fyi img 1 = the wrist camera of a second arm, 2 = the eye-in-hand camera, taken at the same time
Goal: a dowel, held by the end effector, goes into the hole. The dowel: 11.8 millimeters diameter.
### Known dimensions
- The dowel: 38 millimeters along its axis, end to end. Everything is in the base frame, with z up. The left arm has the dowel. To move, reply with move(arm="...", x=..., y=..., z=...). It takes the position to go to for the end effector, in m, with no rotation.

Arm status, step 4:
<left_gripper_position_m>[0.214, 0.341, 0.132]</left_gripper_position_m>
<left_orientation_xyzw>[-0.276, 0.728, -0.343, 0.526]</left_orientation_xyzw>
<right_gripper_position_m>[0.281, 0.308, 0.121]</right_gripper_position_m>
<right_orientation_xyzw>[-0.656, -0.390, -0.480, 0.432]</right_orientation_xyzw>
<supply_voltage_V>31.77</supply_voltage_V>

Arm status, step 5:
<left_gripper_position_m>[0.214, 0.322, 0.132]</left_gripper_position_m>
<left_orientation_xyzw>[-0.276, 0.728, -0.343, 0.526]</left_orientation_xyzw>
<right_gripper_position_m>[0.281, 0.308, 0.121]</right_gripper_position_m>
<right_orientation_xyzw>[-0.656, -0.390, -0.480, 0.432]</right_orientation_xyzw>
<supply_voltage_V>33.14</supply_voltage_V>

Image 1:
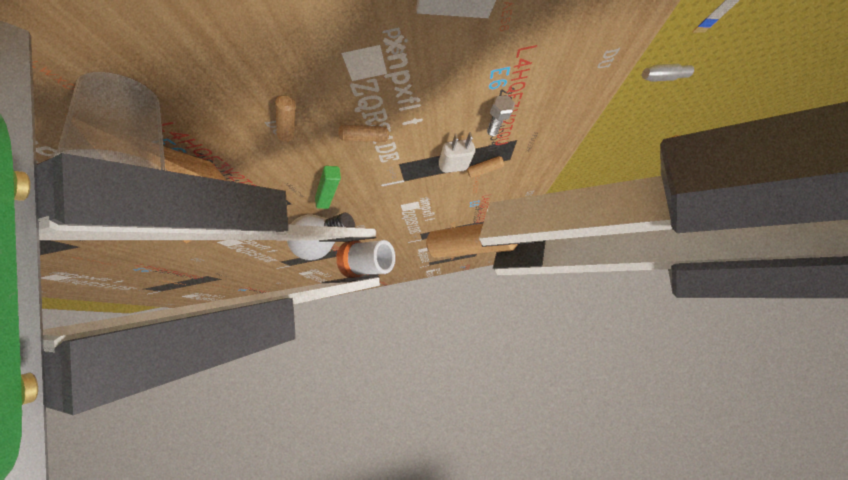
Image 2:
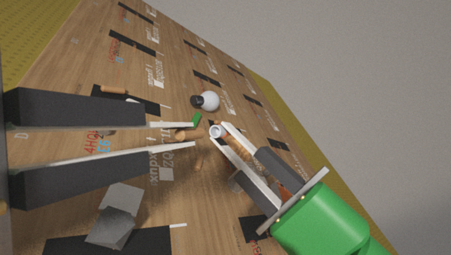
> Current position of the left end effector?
[0.214, 0.322, 0.132]
